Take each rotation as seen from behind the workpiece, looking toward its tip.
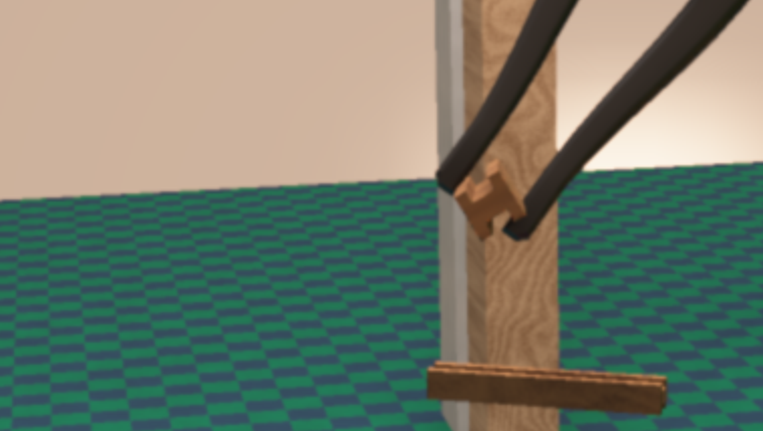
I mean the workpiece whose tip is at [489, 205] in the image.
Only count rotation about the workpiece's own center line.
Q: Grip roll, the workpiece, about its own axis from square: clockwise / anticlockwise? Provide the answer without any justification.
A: anticlockwise
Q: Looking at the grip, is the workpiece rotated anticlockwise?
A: yes
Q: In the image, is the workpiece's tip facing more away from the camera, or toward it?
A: toward
